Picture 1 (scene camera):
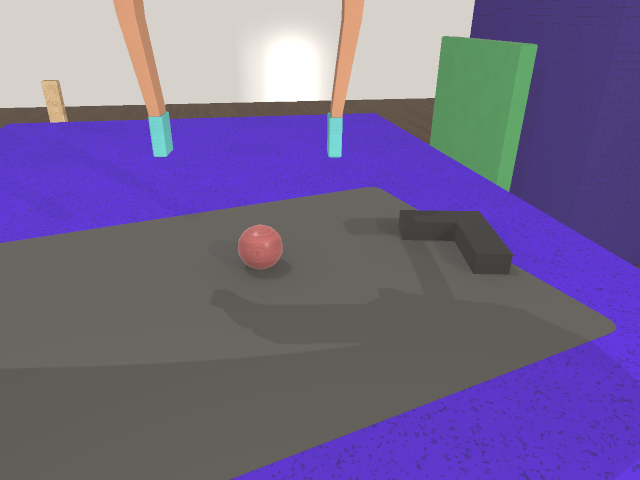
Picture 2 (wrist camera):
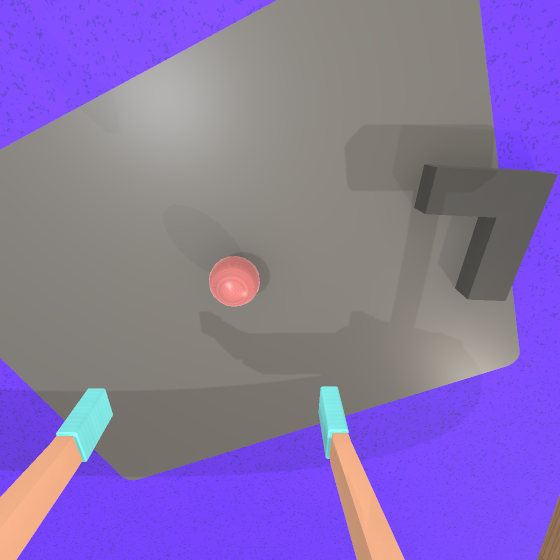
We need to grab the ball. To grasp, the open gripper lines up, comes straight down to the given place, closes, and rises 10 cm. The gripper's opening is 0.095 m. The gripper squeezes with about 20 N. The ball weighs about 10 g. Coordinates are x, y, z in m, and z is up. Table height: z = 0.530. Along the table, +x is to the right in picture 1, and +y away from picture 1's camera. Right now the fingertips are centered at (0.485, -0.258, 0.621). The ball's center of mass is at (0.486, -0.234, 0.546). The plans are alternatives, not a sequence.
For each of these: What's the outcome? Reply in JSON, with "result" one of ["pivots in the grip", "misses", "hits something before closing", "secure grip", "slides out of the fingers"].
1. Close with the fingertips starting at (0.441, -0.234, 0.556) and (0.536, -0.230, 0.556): {"result": "slides out of the fingers"}
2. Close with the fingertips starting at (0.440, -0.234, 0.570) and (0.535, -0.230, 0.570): {"result": "misses"}
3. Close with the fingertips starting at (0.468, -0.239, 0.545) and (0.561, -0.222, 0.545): {"result": "secure grip"}
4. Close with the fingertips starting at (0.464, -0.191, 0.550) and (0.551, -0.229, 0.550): {"result": "misses"}
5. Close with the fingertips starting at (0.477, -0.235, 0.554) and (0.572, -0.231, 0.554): {"result": "hits something before closing"}
